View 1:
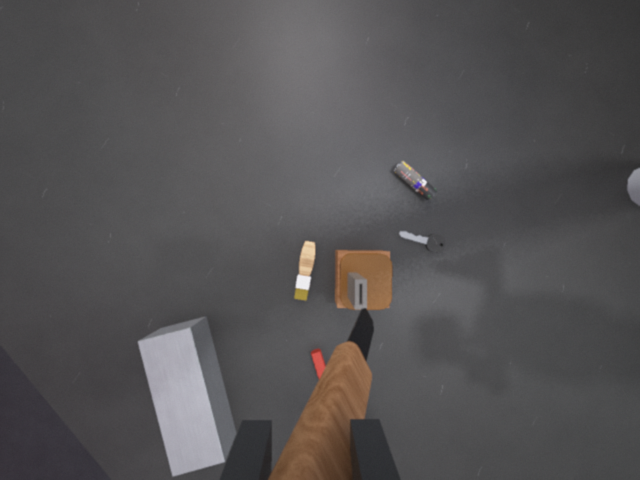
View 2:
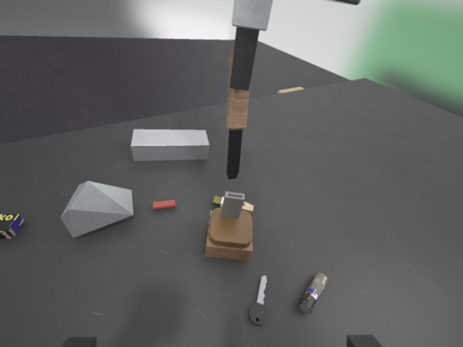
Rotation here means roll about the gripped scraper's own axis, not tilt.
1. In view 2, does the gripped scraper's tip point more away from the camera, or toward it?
away

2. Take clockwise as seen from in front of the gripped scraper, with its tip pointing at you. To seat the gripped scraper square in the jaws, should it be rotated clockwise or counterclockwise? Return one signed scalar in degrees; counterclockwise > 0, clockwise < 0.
+30
